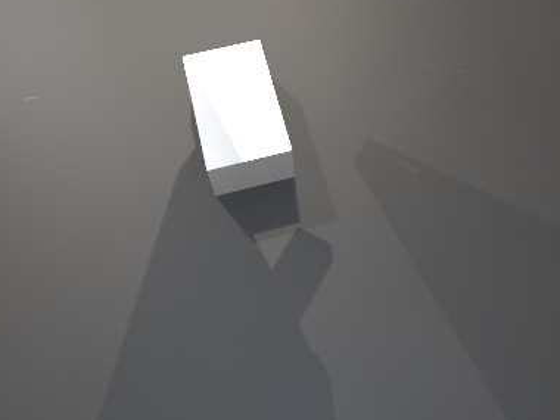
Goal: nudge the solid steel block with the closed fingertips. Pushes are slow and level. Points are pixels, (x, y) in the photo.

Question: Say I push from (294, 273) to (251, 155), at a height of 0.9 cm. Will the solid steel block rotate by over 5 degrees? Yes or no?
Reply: No
